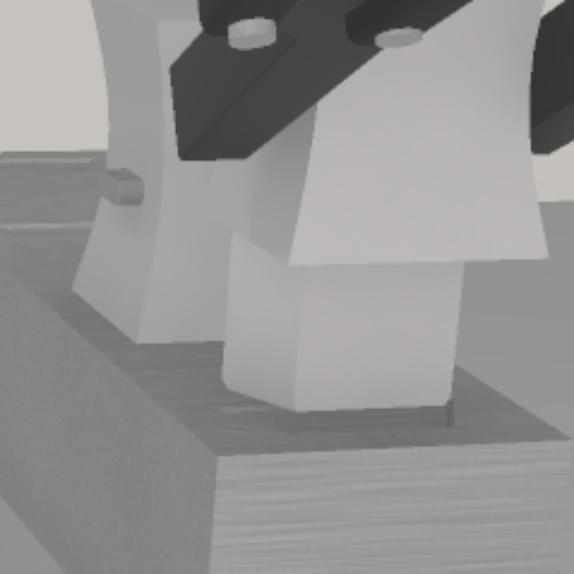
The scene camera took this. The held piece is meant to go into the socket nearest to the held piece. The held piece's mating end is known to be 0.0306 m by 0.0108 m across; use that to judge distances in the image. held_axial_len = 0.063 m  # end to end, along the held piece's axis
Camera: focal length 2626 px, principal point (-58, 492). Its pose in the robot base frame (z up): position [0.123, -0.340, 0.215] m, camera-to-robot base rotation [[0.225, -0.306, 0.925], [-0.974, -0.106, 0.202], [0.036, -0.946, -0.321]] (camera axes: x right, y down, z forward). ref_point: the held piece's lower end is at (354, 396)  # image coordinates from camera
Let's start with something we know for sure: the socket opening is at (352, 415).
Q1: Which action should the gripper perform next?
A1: It's lined up and straight, so guide it straight in.
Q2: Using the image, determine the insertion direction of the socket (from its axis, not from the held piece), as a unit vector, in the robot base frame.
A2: [0.00, 0.00, -1.00]
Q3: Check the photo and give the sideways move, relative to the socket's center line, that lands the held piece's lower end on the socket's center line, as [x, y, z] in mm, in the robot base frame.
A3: [0.0, 0.0, 0.0]
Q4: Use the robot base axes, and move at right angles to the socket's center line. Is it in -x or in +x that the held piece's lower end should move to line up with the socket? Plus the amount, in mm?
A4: 0.0 mm
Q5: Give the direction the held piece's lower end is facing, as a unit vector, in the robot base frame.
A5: [0.00, 0.00, -1.00]
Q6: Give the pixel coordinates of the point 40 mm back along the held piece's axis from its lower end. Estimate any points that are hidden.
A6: (383, 69)
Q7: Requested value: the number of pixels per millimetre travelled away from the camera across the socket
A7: 2.3
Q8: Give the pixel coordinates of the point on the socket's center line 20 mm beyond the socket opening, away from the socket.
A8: (366, 256)
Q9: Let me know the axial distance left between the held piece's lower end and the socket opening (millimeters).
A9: 2.5 mm
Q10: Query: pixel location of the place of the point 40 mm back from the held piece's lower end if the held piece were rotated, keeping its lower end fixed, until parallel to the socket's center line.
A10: (383, 69)
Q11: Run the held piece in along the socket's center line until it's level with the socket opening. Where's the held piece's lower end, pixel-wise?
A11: (352, 415)
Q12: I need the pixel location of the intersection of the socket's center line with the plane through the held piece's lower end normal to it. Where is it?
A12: (354, 396)
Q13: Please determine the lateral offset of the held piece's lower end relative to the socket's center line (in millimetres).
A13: 0.0 mm
